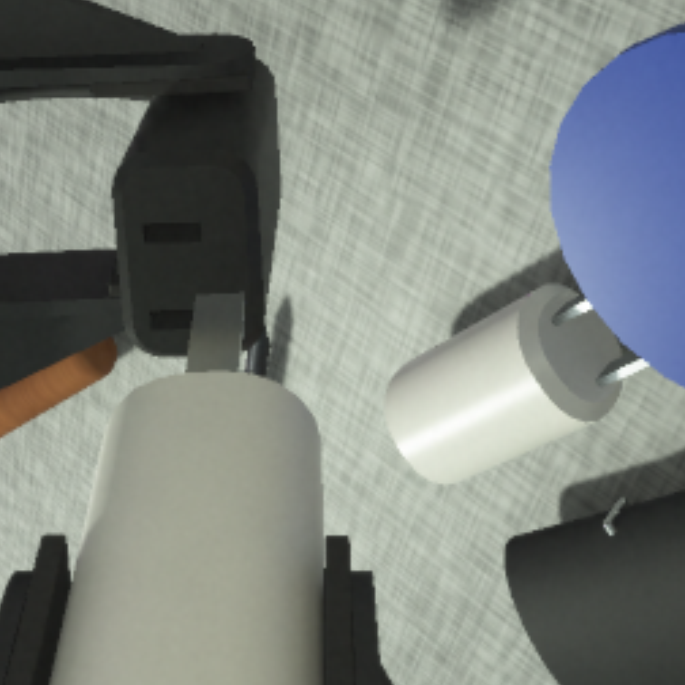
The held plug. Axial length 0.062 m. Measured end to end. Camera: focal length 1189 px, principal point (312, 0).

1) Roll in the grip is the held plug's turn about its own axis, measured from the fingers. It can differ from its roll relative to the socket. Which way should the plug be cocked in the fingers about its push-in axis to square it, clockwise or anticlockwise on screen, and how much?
clockwise, 4°

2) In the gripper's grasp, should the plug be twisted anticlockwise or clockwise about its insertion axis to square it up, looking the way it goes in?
Clockwise

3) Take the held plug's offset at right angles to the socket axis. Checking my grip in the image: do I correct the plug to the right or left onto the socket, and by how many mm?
Left, 8.2 mm

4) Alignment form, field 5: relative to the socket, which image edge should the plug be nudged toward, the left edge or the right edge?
Left edge

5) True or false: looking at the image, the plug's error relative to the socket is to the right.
True

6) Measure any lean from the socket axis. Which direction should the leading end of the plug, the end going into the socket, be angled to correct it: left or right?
right

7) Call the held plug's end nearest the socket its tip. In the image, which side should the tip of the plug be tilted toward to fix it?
Right

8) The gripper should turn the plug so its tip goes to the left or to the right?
So the tip goes to the right.

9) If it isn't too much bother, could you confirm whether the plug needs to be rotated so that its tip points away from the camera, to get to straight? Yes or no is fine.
Yes

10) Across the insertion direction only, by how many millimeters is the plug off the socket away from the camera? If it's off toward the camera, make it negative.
+4.6 mm
